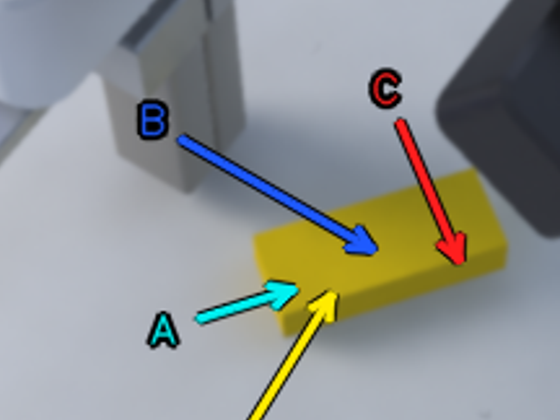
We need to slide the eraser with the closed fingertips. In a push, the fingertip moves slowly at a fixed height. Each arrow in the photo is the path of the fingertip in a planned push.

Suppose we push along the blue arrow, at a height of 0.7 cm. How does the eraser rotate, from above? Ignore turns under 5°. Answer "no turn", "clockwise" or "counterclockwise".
counterclockwise
